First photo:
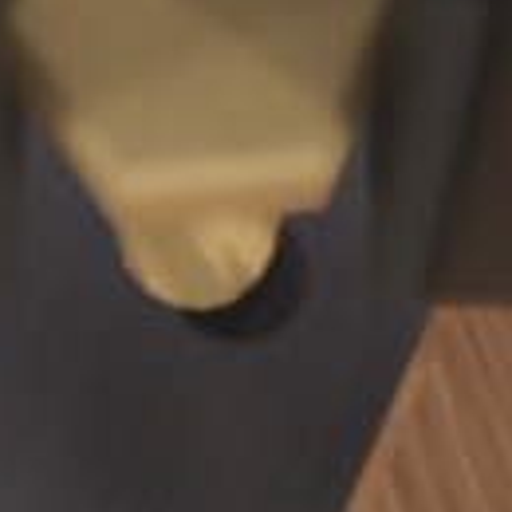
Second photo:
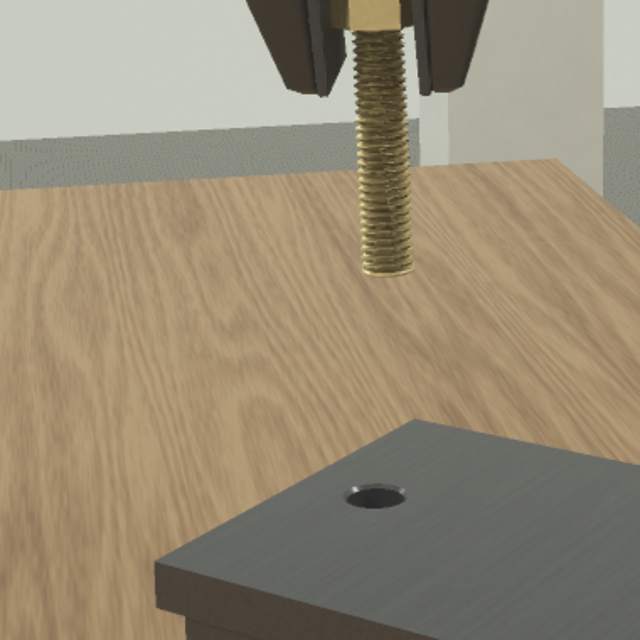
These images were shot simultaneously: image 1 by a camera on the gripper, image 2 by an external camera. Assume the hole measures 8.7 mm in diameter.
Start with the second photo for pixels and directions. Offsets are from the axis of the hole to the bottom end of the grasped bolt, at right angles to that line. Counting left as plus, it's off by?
-2.5 mm
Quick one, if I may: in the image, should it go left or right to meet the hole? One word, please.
left
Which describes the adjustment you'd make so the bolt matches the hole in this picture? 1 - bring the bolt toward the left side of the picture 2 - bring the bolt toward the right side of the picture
1
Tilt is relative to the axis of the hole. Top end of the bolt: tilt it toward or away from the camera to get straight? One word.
toward
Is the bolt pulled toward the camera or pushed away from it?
pushed
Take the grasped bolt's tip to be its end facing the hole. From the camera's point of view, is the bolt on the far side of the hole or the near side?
The far side
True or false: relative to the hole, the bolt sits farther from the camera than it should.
True
